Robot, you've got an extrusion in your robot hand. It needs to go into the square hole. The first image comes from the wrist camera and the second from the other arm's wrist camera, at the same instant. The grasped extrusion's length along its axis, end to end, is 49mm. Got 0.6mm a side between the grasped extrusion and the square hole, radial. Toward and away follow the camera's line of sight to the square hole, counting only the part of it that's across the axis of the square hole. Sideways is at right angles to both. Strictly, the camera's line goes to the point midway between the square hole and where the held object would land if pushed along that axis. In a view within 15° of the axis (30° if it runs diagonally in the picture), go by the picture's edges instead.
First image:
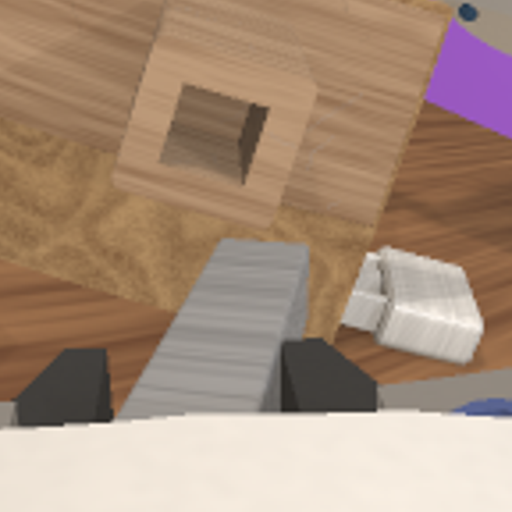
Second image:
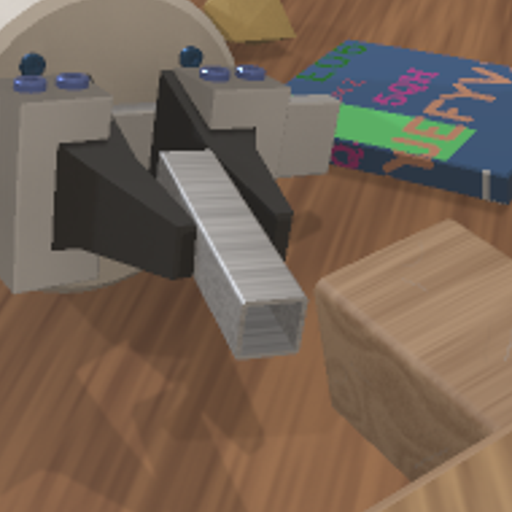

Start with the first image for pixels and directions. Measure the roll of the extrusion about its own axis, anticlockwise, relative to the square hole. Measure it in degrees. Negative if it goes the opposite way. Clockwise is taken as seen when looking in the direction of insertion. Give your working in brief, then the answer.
Across its leading end, its midline runs from [217, 279] to [308, 285]
Matched to the square hole, that would run from [219, 267] to [305, 297]
So it's rolled about 17° anticlockwise
Final answer: +17
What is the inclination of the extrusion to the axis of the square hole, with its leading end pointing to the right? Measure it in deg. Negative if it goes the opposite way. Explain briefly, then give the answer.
Leading end at [262, 282]
30 mm back along its center line: [211, 408]
If it were straight, that would be at [281, 432]
The difference has a component of 68.0 px to the left
At about 12.17 px/mm, that's 68.0 / 12.17 = 5.6 mm
Its rear end leans asin(5.6 / 30) = 11° that way, so its leading end points to the right
Final answer: +11
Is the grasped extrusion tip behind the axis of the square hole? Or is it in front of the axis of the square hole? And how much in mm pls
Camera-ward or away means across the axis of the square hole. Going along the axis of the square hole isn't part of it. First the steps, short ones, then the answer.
The first image: leading end at [262, 282], square hole at [213, 136]
The second image: leading end at [271, 328], square hole at [392, 315]
Let g be the gap along the axis, d the offset away from the first image's camera, and s the offset to the right in the first image
s ≈ 4.4 mm
In the first image it looks 16.6 mm out along the axis: 0.3 g + 0.95 d - 0.06 s = 16.6
In the second image it looks 12.4 mm out along the axis: 0.76 g - 0.37 d + 0.54 s = 12.4
Solving: g = 18.9 mm, d = 11.8 mm
Final answer: 11.8 mm behind
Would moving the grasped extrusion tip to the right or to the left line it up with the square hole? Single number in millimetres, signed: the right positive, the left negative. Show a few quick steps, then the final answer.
Leading end at [262, 282], square hole at [213, 136]
Gap along the axis ≈ 19.0 mm
Pushed straight in, it lands at [255, 219]
Its miss has a component of 35.1 px to the right
Scale that way ≈ 7.93 px/mm
Offset = 35.1 / 7.93 = 4.4 mm
Final answer: -4.4
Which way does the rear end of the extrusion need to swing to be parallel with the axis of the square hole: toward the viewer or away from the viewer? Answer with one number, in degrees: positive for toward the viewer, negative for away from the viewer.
-5
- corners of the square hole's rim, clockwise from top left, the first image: [183, 82], [270, 108], [242, 188], [157, 163]
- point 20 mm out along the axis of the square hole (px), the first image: [214, 192]
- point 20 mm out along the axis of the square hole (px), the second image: [308, 248]
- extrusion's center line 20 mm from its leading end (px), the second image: [230, 257]
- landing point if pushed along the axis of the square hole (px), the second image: [345, 398]
